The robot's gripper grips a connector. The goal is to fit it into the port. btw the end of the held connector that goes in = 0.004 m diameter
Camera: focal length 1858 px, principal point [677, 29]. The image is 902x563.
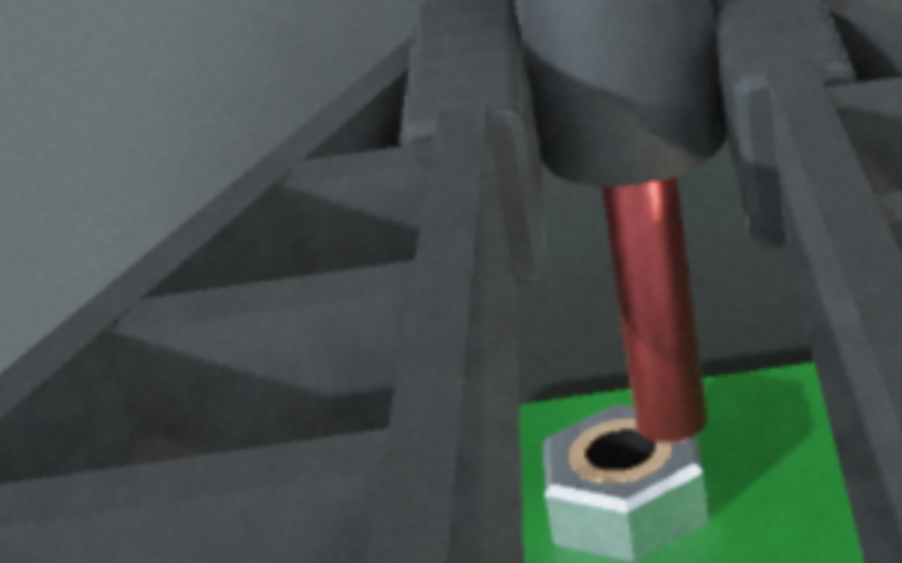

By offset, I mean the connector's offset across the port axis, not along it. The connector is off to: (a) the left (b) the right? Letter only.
b

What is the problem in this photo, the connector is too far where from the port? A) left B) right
B

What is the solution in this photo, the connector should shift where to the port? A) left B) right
A

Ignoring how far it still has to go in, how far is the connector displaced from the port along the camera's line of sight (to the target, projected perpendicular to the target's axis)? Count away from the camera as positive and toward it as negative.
-3.0 mm
